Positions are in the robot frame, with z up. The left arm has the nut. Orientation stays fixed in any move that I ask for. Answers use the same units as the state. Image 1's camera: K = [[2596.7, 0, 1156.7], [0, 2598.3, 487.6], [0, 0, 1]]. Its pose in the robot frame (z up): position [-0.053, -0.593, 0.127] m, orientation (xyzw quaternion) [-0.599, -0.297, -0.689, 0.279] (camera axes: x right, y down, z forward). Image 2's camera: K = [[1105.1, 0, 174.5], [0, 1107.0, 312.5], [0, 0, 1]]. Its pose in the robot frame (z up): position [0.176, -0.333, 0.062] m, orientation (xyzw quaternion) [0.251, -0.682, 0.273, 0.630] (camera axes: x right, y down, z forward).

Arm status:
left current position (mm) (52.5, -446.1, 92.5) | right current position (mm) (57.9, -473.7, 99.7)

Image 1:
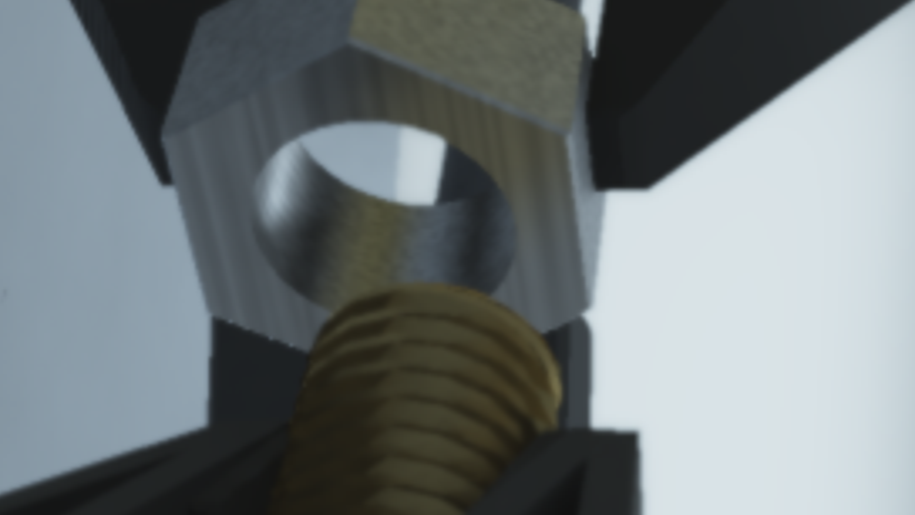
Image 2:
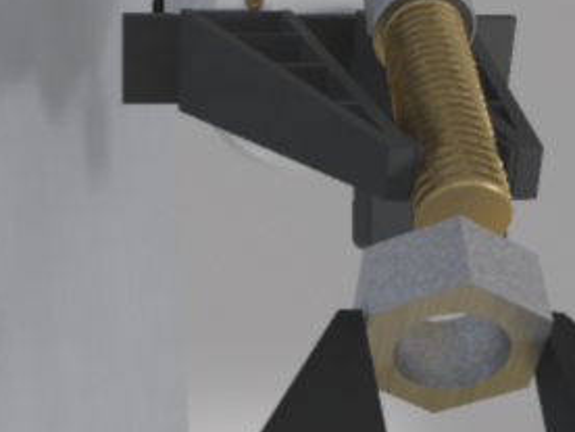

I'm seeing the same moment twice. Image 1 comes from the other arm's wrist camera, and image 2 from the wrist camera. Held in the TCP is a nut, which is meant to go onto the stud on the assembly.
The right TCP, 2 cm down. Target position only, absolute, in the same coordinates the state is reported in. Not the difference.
(57.9, -473.7, 79.7)
